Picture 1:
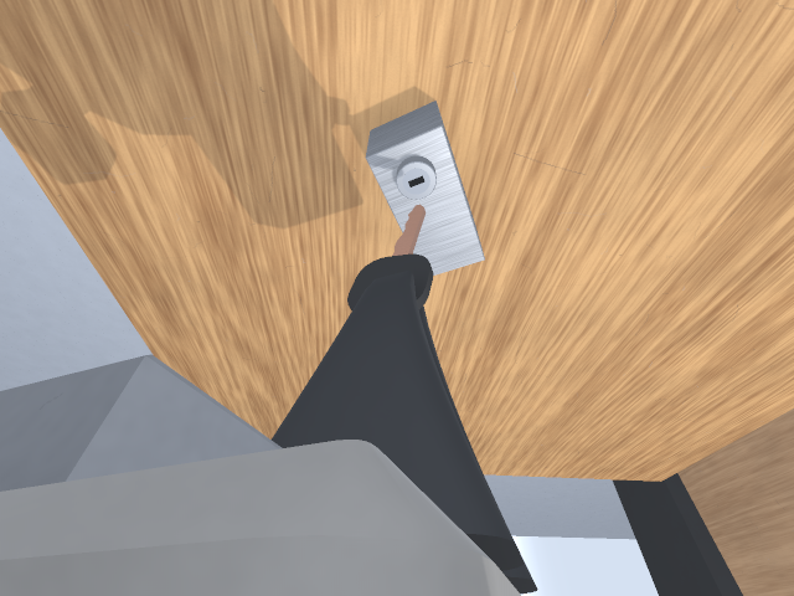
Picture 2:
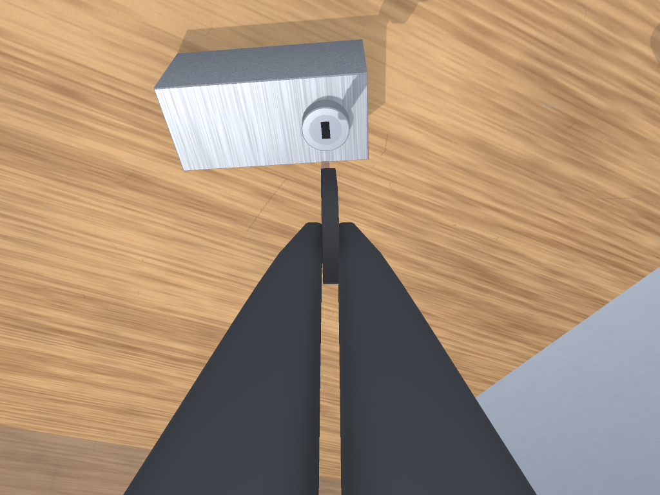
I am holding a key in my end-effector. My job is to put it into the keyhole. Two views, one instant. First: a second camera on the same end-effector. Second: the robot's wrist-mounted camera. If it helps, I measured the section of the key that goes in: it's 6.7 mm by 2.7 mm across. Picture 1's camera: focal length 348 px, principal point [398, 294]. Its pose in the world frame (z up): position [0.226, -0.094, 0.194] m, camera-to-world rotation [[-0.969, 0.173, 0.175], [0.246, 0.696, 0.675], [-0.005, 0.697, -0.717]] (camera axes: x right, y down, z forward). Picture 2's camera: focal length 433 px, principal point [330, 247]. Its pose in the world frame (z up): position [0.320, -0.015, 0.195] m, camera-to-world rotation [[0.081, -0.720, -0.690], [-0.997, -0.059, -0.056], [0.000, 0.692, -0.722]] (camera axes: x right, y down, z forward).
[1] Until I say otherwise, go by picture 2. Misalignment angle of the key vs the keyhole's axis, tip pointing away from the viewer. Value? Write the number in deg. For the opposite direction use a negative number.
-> 14
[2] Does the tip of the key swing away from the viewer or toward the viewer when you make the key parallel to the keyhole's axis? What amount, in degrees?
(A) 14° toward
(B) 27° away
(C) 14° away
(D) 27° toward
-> A
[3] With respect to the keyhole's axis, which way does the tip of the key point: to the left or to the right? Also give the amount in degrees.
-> 2° left
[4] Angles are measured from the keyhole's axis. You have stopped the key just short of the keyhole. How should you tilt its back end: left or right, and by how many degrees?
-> Left, 2°
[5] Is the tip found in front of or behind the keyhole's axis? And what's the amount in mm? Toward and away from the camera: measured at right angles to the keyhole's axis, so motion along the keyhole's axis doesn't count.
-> 0 mm
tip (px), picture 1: [418, 207]
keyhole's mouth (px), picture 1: [416, 181]
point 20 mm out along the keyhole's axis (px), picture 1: [418, 203]
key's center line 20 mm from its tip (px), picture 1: [408, 236]
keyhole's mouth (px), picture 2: [325, 130]
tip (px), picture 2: [325, 163]
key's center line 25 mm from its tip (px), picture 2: [326, 192]
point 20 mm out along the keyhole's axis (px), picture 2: [325, 158]
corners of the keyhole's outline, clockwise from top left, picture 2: [320, 121], [329, 121], [330, 138], [322, 139]
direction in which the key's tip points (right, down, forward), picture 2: [-0.03, -0.50, 0.86]
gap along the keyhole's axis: 23 mm
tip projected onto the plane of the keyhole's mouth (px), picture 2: [325, 130]
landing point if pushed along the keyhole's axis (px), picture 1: [416, 181]
